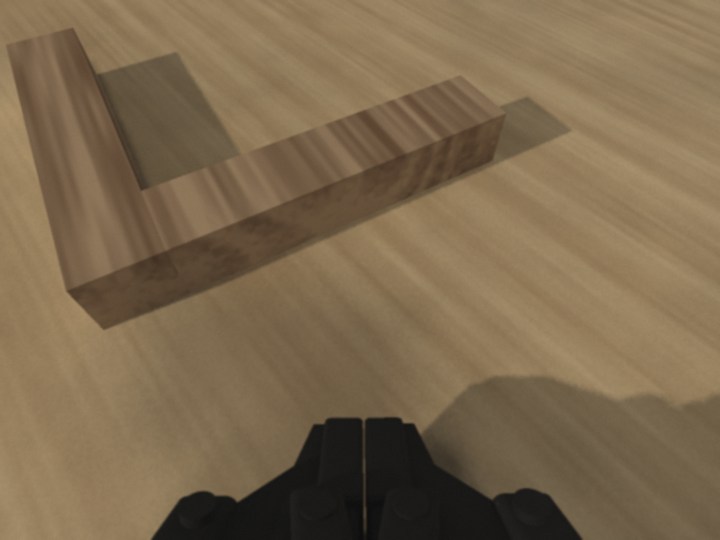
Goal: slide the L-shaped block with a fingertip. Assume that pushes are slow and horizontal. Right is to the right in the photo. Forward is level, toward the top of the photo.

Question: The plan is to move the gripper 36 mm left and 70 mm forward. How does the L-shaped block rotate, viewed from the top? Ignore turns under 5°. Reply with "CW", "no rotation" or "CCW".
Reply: no rotation
